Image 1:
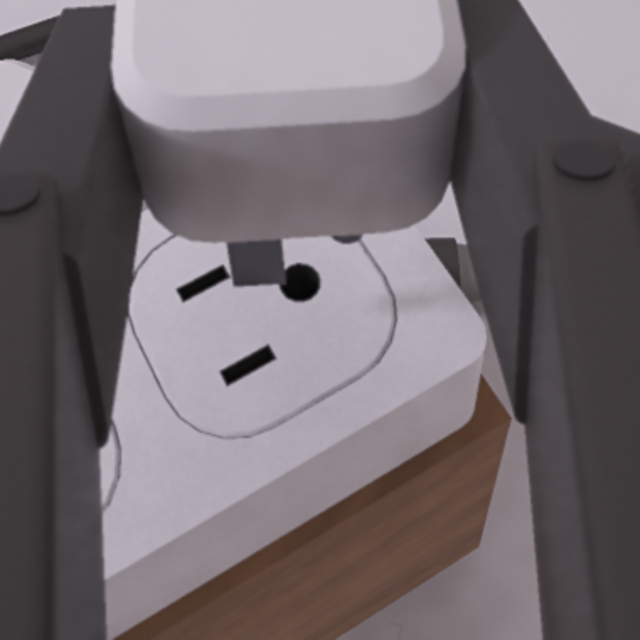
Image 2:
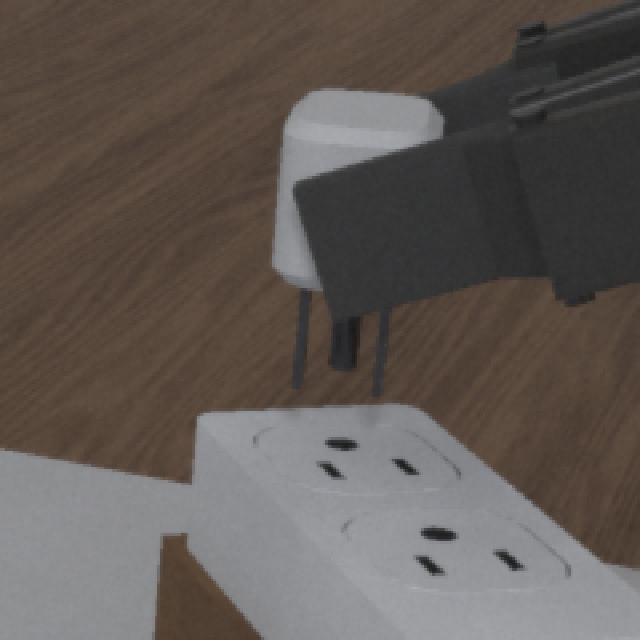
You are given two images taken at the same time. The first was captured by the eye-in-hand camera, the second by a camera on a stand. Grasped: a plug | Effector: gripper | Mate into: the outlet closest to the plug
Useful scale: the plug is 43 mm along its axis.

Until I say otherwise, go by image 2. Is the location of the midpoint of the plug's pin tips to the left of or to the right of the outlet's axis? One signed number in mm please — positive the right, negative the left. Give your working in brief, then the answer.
Tip at (339, 378), outlet at (355, 457)
Gap along the axis ≈ 10.8 mm
Pushed straight in, it lands at (332, 441)
Its miss has a component of 24.4 px to the left
Scale that way ≈ 6.23 px/mm
Offset = 24.4 / 6.23 = 3.9 mm
=> -3.9

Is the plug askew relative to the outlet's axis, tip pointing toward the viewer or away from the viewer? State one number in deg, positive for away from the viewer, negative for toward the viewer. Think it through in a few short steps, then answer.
Tip at (339, 378)
30 mm back along its center line: (358, 194)
If it were straight, that would be at (359, 195)
The difference has a component of 1.2 px away from the viewer
At about 1.62 px/mm, that's 1.2 / 1.62 = 0.7 mm
Its top leans asin(0.7 / 30) = 1° that way, so its tip points toward the viewer
=> -1

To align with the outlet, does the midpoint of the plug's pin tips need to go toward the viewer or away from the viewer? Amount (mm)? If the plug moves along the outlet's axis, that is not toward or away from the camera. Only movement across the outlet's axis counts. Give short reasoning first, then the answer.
Image 2: tip at (339, 378), outlet at (355, 457)
Image 1: tip at (299, 231), outlet at (260, 303)
Let g be the gap along the axis, d the offset away from image 2's camera, and s the offset to the right in image 2
s ≈ -3.9 mm
In image 2 it looks 12.2 mm out along the axis: 0.94 g + 0.34 d = 12.2
In image 1 it looks 6.4 mm across the axis (right is positive): 0.99 d - 0.11 s = 6.4
Solving: g = 10.8 mm, d = 6.0 mm
=> toward, 6.0 mm

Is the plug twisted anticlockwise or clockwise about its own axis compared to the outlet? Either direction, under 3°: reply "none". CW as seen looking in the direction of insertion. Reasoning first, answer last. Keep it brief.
Across its tip, its midline runs from (295, 374) to (384, 383)
Matched to the outlet, that would run from (298, 380) to (380, 377)
So it's rolled about 26° clockwise
=> clockwise
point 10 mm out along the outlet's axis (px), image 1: (253, 268)
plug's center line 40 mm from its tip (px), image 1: (286, 29)
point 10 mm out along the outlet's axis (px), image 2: (362, 397)
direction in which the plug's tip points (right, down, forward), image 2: [-0.05, 0.91, 0.40]
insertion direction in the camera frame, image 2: [-0.06, 0.90, 0.42]
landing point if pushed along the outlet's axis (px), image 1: (303, 271)

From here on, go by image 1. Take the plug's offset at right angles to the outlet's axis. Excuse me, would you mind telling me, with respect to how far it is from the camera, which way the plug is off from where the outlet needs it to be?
Too far from the camera

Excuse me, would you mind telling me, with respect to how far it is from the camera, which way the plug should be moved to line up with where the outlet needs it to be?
Nearer the camera
